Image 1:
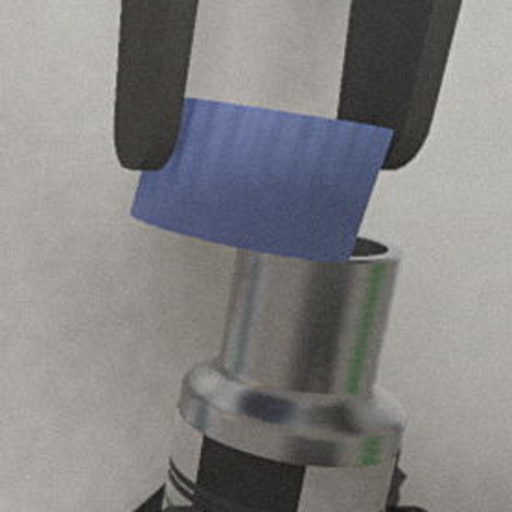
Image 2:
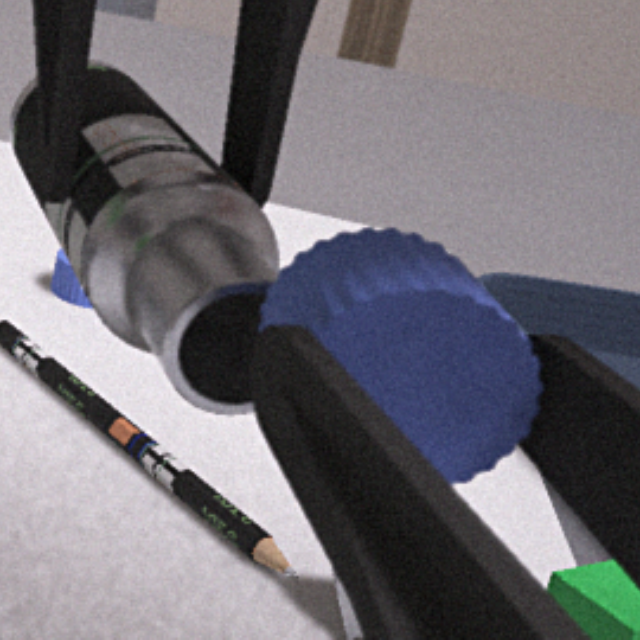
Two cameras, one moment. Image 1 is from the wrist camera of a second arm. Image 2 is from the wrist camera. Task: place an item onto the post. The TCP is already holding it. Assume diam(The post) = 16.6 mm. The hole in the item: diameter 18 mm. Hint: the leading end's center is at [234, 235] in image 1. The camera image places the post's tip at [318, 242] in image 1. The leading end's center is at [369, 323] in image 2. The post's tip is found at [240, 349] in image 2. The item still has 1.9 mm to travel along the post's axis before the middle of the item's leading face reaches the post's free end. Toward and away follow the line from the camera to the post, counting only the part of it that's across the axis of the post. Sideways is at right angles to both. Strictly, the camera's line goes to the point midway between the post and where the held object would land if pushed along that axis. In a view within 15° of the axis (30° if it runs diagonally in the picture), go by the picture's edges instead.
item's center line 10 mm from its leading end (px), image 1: [262, 143]
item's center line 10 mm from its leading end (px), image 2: [401, 375]
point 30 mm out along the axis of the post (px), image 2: [376, 536]
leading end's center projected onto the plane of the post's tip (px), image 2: [360, 314]
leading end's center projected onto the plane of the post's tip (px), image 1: [231, 252]
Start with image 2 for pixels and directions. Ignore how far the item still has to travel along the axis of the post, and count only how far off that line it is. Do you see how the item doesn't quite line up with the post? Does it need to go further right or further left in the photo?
It needs to go further left.
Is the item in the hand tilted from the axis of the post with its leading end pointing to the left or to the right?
right
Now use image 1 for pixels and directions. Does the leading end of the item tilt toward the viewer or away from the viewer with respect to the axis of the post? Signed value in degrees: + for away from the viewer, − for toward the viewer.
-6
